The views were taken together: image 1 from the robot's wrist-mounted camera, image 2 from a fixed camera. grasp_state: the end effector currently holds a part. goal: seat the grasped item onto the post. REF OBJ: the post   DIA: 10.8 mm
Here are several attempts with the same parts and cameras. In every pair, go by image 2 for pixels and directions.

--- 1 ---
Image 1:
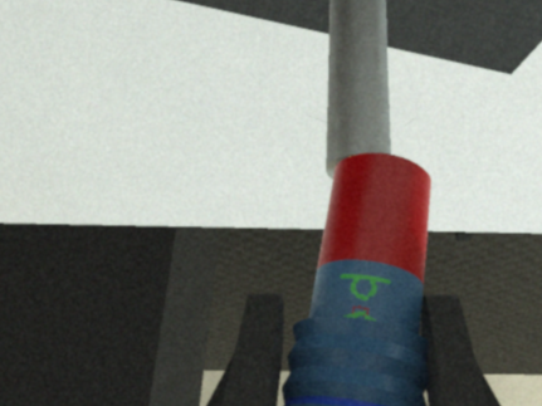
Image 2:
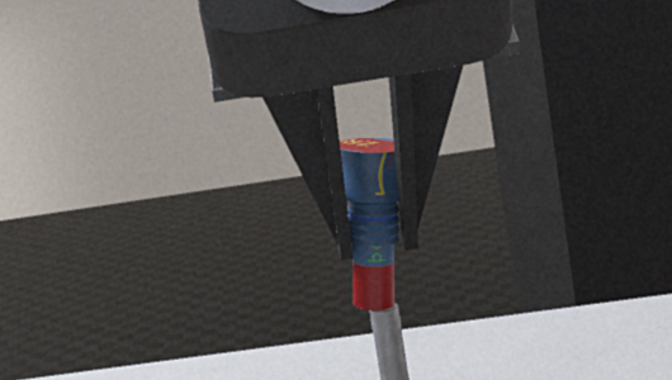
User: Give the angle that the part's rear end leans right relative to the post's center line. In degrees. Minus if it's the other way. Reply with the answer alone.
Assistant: 7.9

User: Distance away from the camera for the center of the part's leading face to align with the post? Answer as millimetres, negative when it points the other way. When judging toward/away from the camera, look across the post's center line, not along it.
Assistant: 4.2

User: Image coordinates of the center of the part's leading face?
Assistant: [373, 304]

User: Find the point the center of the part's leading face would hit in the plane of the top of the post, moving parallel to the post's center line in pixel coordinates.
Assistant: [375, 312]

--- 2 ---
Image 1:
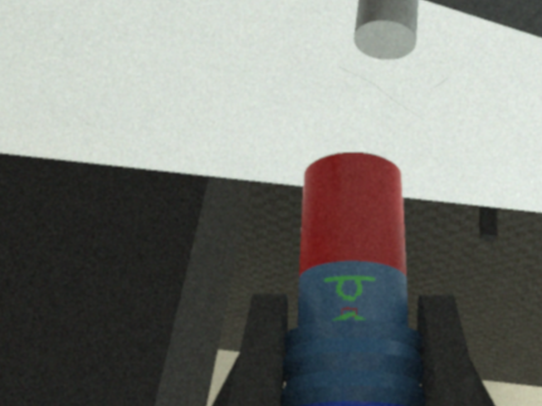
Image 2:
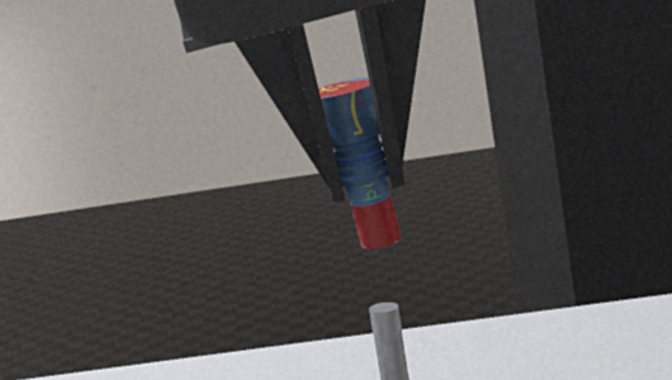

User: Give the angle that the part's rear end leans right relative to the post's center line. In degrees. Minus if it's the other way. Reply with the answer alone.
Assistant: -5.5

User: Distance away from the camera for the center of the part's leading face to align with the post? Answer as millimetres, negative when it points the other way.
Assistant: -3.5

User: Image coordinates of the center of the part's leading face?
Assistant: [381, 241]

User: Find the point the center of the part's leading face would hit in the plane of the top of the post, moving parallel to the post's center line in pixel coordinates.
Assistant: [390, 303]
